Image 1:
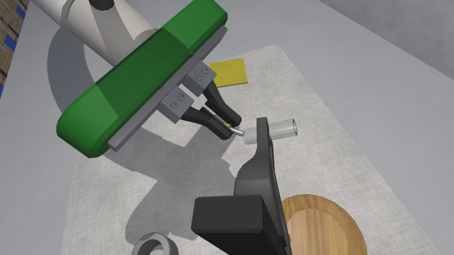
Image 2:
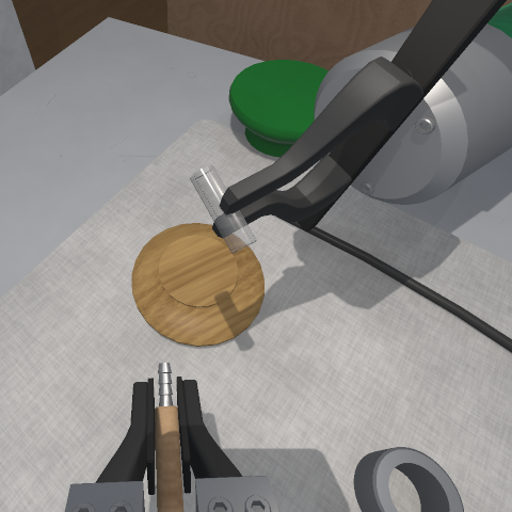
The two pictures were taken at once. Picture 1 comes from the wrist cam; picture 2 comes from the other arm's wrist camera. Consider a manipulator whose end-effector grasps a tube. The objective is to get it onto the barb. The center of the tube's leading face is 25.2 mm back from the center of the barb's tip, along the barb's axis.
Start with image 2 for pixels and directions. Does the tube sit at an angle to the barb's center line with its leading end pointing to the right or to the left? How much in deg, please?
Right, 23 degrees

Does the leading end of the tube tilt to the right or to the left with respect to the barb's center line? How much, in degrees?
Right, 23 degrees

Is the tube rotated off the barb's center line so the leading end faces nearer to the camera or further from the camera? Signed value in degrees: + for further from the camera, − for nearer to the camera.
17

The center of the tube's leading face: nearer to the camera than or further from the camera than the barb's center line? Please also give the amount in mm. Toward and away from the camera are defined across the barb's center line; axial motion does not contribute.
Nearer, 38.1 mm

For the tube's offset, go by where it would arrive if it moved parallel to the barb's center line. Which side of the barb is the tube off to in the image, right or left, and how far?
Right, 28.8 mm
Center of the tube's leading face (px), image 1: (245, 137)
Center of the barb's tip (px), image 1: (243, 134)
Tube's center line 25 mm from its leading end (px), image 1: (293, 127)
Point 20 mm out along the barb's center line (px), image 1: (267, 142)
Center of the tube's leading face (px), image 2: (244, 247)
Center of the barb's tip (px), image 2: (164, 363)
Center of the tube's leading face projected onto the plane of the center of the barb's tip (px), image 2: (259, 338)
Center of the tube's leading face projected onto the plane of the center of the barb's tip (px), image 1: (208, 124)
